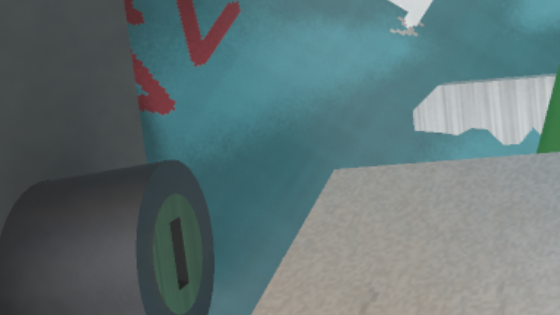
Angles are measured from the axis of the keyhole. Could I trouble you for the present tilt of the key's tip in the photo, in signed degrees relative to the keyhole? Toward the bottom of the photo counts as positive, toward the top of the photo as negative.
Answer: -6°
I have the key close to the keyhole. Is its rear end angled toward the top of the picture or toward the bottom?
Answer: Bottom
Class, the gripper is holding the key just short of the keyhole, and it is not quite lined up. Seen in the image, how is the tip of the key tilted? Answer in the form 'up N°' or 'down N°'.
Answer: up 6°
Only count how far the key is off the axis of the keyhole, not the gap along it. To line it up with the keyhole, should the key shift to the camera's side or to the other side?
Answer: the other side
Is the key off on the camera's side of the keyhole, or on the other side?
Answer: the camera's side
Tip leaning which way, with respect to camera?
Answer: Away from the camera.
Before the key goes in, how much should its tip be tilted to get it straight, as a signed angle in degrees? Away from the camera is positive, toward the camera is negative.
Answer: -13°
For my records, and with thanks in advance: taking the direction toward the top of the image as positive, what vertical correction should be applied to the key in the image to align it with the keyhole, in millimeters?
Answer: -9.9 mm
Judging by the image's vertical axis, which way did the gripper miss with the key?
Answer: Up
